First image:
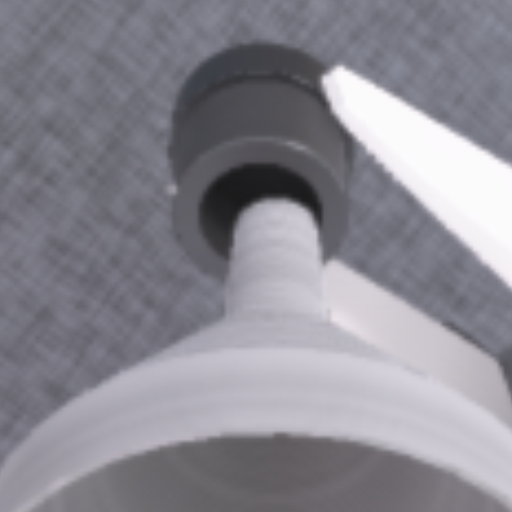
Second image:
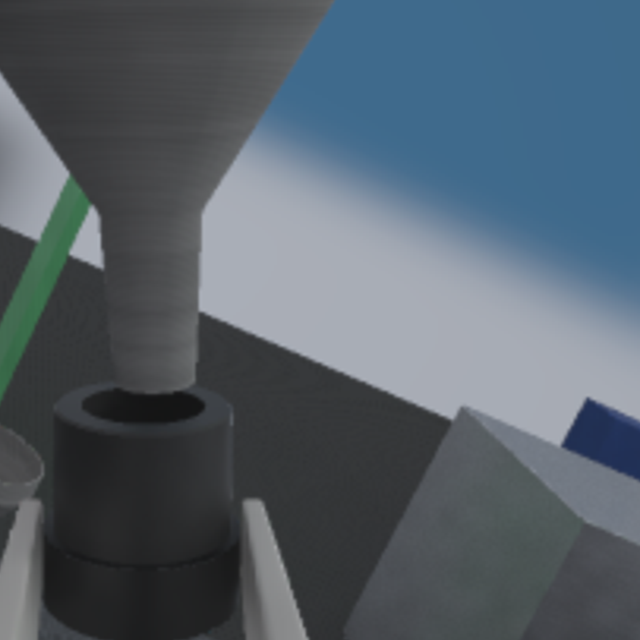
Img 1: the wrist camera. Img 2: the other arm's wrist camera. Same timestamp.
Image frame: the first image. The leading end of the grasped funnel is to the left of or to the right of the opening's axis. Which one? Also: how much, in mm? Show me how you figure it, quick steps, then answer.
Tip at (276,233), opening at (260,216)
Gap along the axis ≈ 3.9 mm
Pushed straight in, it lands at (276,218)
Its miss has a component of 15.7 px to the right
Scale that way ≈ 7.35 px/mm
Offset = 15.7 / 7.35 = 2.1 mm
=> right, 2.1 mm
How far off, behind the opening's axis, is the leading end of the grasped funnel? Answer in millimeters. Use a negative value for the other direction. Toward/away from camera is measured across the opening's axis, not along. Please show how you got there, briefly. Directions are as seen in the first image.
The first image: tip at (276,233), opening at (260,216)
The second image: tip at (154,380), opening at (143,404)
Let g be the gap along the axis, d the offset away from the first image's camera, and s the offset to the right in the first image
s ≈ 2.1 mm
In the first image it looks 2.3 mm out along the axis: 0.53 g + 0.85 d - 0.01 s = 2.3
In the second image it looks 3.2 mm out along the axis: 0.95 g - 0.23 d - 0.19 s = 3.2
Solving: g = 3.9 mm, d = 0.3 mm
=> 0.3
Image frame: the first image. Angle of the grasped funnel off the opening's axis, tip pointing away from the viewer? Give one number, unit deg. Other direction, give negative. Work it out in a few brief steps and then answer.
If it were straight, the grasped funnel would be seen about 33° from end-on
It's seen about 36° from end-on
Its back end leans 36 - 33 = 3° away from the viewer, so its tip points toward the viewer
=> -3
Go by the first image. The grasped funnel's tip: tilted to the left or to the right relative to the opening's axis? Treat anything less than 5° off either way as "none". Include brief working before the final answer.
Tip at (276,233)
30 mm back along its center line: (274,385)
If it were straight, that would be at (276,374)
The difference has a component of 1.6 px to the left
At about 8.66 px/mm, that's 1.6 / 8.66 = 0.2 mm
Its back end leans asin(0.2 / 30) = 0° that way
=> none
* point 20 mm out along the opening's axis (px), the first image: (259,302)
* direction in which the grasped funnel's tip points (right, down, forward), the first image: [0.01, -0.51, 0.86]
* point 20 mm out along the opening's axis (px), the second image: (145,259)
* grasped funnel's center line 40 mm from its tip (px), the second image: (147,80)
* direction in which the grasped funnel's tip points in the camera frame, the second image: [0.03, 0.99, 0.14]
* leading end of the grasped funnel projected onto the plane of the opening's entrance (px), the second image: (154,408)
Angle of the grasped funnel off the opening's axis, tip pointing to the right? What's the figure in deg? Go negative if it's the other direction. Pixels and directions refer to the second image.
2
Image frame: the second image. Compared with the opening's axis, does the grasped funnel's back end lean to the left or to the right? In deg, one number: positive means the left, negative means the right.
2
